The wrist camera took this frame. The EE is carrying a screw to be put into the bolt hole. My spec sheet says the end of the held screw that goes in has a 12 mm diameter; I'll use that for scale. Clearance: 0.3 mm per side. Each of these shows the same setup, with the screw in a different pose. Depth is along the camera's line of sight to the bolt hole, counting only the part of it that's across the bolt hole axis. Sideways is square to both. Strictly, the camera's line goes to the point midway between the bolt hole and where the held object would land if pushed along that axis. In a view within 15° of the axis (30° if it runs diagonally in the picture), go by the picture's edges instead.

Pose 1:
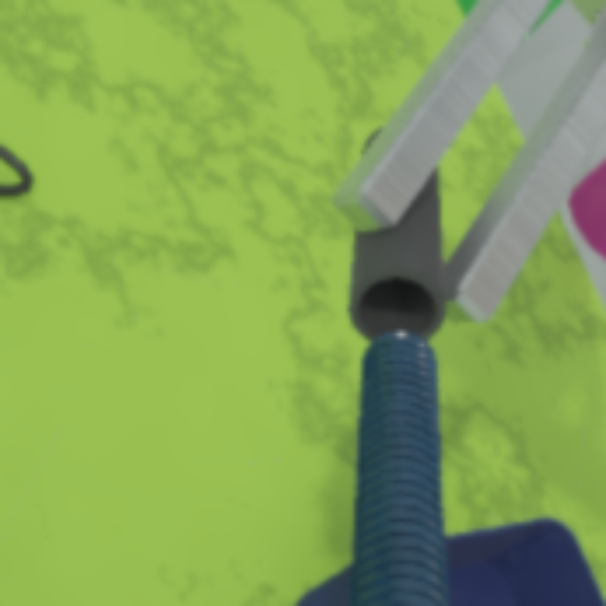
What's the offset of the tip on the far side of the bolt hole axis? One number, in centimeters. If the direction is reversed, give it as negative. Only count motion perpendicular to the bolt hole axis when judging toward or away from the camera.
0.22

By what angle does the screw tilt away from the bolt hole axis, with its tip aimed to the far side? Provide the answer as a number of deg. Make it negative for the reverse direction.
0
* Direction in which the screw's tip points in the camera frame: [-0.05, -0.43, 0.90]

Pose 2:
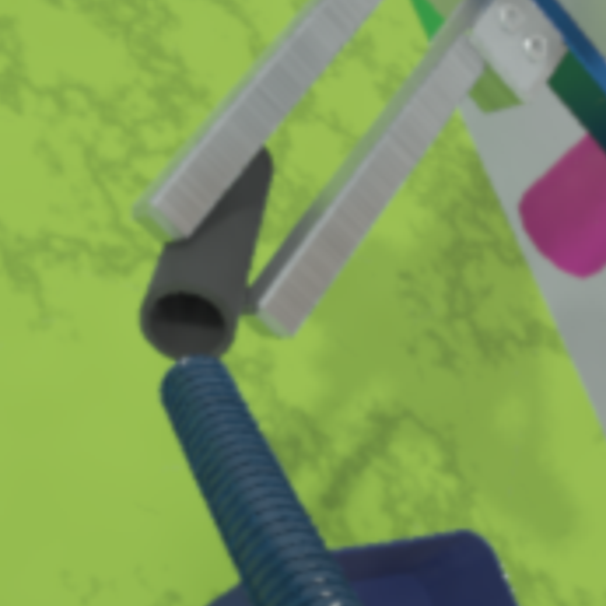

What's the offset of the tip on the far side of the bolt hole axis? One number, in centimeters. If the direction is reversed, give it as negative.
0.29
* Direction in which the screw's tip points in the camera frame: [-0.47, -0.38, 0.80]

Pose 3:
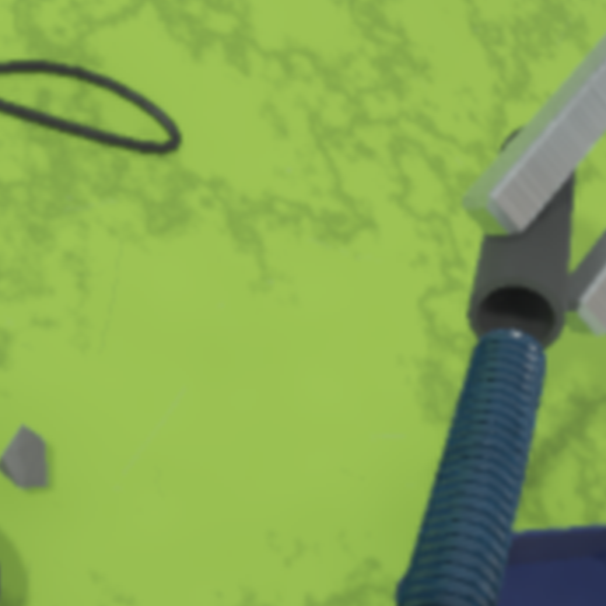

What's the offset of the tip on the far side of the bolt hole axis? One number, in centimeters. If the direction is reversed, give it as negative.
0.00
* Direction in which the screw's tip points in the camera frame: [0.18, -0.44, 0.88]

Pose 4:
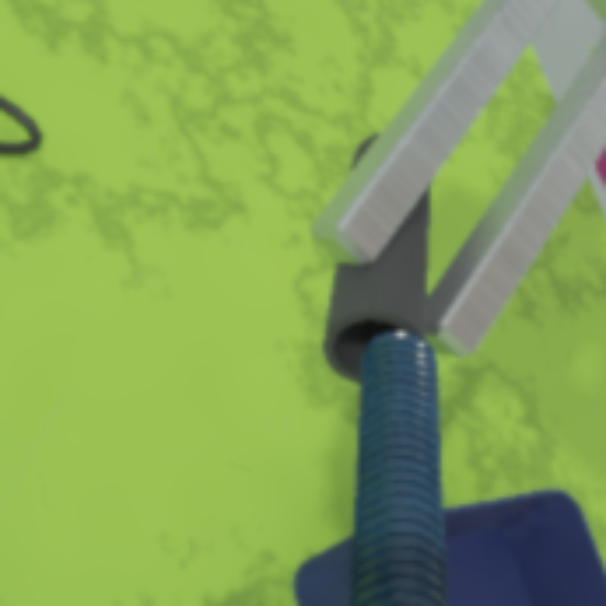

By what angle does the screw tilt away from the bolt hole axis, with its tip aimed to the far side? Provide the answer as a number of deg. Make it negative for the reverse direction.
5
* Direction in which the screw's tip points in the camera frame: [-0.05, -0.43, 0.90]

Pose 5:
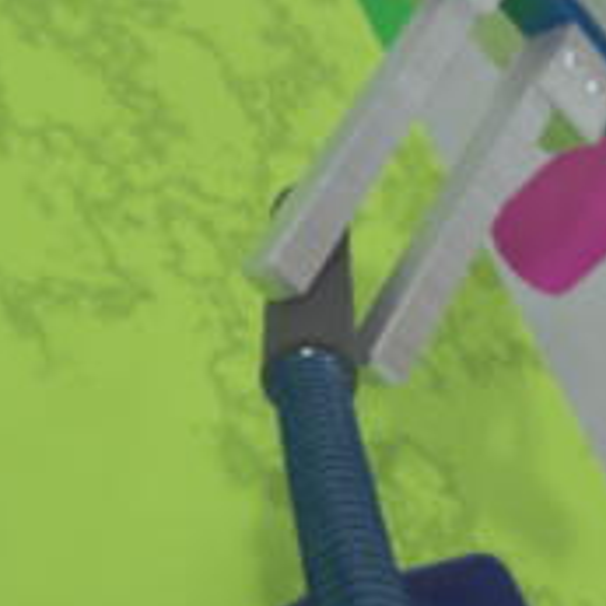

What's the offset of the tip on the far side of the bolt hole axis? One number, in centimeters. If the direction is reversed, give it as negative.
-0.30

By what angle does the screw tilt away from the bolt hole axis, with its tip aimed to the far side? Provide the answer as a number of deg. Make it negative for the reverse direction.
2
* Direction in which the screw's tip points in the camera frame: [-0.24, -0.39, 0.89]

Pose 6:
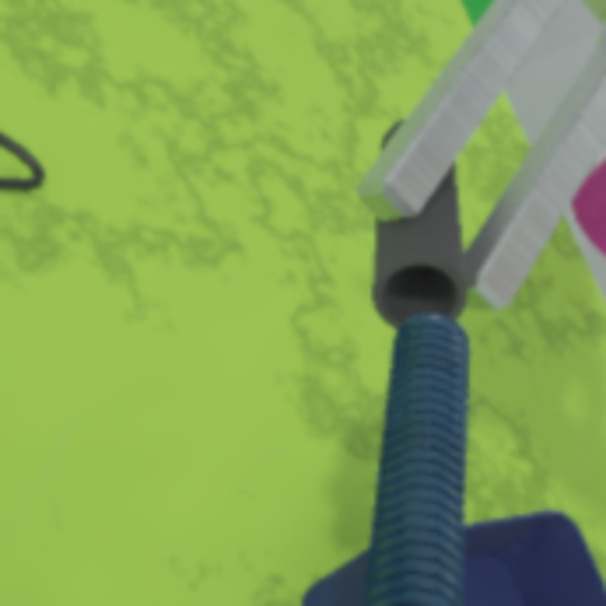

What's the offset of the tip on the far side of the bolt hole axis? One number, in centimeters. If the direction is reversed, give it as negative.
-0.27

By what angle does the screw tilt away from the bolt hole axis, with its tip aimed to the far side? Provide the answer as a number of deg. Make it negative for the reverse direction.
-3
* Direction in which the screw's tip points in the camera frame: [0.02, -0.48, 0.88]

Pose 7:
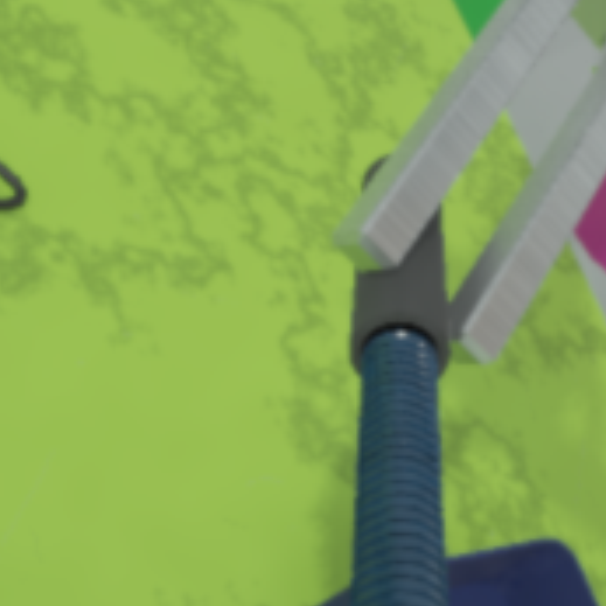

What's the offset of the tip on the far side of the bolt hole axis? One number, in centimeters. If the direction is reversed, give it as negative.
0.00

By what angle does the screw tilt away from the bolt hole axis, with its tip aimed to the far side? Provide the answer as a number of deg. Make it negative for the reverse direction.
0
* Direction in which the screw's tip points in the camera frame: [-0.05, -0.43, 0.90]

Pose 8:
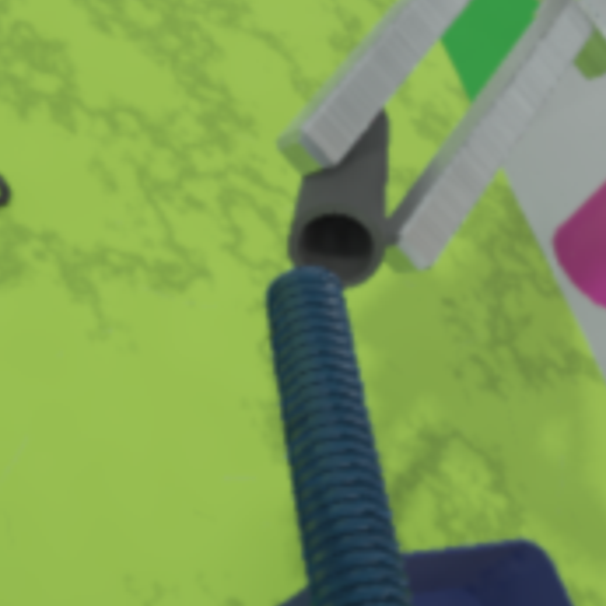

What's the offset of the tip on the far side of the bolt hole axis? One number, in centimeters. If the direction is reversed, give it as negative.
-0.17

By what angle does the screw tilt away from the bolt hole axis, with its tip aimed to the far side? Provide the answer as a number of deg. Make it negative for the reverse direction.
-15
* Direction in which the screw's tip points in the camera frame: [-0.23, -0.61, 0.76]
